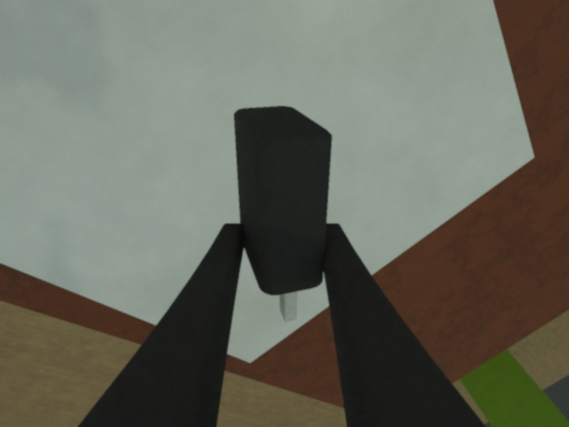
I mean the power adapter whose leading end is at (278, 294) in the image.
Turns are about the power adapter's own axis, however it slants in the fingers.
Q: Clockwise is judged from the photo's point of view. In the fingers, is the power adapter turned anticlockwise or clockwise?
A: anticlockwise

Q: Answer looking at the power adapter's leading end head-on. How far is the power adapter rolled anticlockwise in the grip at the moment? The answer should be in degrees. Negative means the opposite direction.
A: -17

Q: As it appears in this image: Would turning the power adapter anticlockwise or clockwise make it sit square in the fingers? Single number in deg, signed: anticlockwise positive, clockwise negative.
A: -17

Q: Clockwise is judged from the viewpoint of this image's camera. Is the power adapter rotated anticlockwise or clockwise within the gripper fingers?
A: anticlockwise
